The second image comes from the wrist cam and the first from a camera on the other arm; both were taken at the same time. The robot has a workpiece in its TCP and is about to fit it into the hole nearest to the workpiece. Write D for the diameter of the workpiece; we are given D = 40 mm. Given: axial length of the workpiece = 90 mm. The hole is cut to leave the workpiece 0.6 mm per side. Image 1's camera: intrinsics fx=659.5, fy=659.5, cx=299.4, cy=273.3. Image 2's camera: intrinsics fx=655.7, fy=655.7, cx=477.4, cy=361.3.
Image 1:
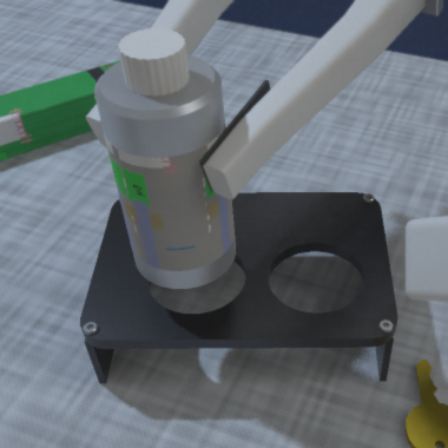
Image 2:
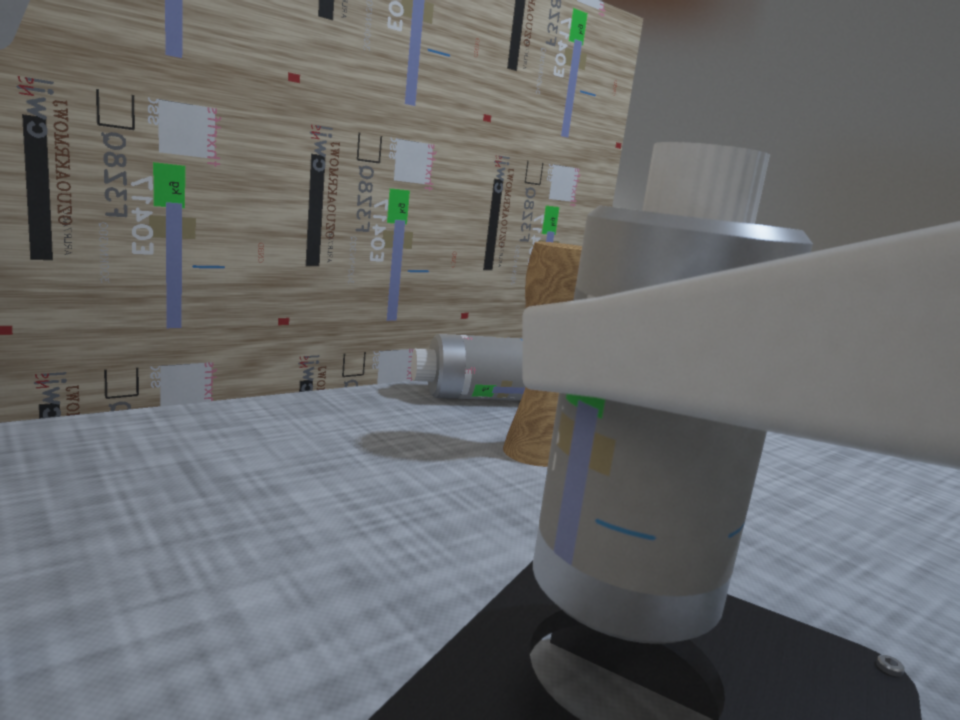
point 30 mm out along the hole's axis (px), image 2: [650, 540]
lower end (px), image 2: [623, 586]
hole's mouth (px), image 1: [197, 276]
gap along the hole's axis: 16.3 mm
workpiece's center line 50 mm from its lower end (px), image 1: [169, 152]
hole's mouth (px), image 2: [624, 664]
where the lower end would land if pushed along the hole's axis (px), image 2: [611, 651]
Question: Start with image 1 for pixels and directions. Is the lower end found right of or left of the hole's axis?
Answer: left
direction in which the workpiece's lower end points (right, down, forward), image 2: [-0.12, 0.96, 0.25]
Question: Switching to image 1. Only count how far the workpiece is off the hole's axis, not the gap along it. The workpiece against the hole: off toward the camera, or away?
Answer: toward the camera
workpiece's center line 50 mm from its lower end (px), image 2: [668, 363]
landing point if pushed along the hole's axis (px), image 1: [190, 283]
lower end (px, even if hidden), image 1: [186, 255]
